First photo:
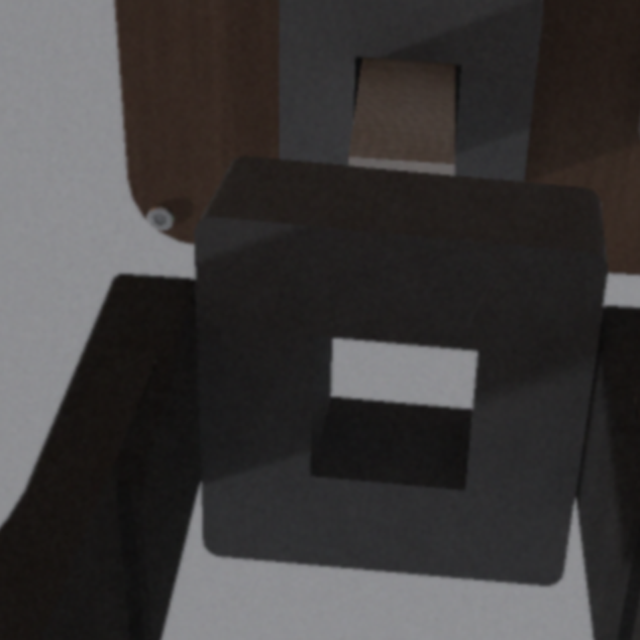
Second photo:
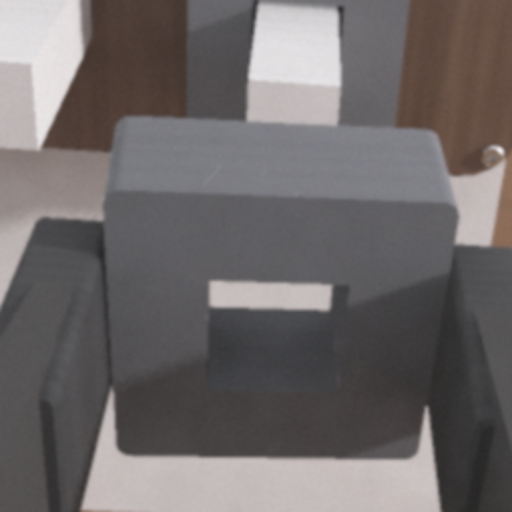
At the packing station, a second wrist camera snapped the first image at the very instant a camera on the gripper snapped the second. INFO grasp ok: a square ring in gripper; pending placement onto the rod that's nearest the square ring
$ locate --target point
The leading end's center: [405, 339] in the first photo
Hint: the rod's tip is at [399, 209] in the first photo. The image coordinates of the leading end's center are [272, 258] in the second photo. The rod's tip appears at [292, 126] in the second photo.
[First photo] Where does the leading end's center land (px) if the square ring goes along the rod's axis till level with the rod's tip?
[412, 195]
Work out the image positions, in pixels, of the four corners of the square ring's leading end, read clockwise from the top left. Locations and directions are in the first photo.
[228, 153], [603, 188], [559, 500], [233, 470]
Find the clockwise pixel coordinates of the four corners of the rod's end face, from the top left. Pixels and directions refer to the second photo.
[248, 79], [340, 86], [333, 170], [245, 164]
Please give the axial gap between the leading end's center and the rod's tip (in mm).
36.4
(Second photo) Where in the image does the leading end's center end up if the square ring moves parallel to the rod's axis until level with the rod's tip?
[280, 139]
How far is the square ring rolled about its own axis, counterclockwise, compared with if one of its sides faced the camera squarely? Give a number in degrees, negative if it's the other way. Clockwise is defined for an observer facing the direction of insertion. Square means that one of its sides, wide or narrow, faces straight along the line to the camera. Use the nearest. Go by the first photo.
5.9
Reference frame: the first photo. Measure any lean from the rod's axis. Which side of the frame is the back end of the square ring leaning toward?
Left
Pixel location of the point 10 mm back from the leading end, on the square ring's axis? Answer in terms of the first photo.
[397, 382]
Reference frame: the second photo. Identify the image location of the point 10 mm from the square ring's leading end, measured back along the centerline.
[274, 304]
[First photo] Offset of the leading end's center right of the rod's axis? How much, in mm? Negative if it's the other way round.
1.6
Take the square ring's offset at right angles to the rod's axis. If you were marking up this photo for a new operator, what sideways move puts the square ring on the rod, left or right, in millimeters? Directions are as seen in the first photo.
Left, 1.6 mm
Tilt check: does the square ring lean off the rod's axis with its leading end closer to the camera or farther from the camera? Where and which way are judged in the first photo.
Farther
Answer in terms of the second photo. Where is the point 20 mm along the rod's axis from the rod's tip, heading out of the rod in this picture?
[289, 185]
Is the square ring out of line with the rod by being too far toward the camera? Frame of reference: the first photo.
Yes
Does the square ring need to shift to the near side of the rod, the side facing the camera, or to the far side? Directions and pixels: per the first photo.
far
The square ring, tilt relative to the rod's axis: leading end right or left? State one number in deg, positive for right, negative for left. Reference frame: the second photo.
-3.4
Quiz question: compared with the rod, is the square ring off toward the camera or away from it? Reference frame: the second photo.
Away from it
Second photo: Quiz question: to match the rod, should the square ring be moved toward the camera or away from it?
Toward it
